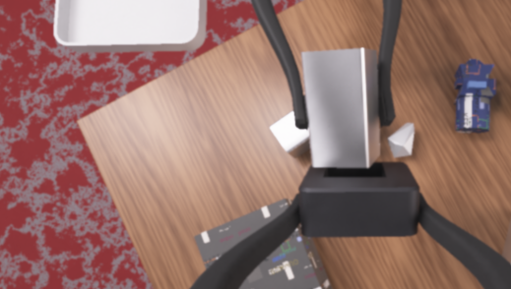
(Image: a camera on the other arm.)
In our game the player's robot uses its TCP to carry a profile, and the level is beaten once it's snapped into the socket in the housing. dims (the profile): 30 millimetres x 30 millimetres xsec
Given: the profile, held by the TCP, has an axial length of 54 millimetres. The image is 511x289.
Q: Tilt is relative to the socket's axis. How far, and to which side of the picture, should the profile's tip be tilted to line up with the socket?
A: 3° to the left

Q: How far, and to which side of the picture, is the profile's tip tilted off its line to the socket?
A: 3° to the right

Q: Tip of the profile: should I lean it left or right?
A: Left.

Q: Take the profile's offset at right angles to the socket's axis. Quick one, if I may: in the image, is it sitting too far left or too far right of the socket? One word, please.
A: left

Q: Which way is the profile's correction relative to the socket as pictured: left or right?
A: Right

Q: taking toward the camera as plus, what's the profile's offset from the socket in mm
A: -6.0 mm

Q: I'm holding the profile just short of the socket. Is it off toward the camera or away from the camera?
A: It's off away from the camera.
